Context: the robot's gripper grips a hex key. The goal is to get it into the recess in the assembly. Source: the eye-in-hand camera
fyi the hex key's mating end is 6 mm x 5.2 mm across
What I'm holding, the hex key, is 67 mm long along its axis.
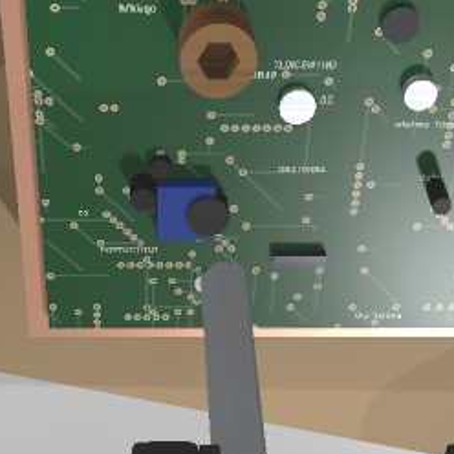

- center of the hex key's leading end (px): [224, 279]
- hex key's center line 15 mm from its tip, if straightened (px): [230, 358]
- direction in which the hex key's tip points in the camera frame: [-0.02, -0.71, 0.71]
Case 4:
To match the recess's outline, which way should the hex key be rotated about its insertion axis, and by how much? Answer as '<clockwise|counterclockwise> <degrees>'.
counterclockwise 14.7
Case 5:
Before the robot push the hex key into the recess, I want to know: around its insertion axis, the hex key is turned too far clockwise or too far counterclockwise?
Too far clockwise
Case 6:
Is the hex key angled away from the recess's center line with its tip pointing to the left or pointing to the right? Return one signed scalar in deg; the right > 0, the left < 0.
0.0
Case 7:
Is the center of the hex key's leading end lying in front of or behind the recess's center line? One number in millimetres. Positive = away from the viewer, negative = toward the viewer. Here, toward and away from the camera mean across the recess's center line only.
0.1
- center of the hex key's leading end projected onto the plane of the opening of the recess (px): [205, 64]
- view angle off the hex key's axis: 35.2°
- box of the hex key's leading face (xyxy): [200, 260, 247, 298]
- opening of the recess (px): [218, 61]
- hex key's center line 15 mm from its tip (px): [230, 358]
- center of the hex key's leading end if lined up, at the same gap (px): [241, 277]
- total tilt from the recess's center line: 0.0°
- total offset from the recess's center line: 2.1 mm
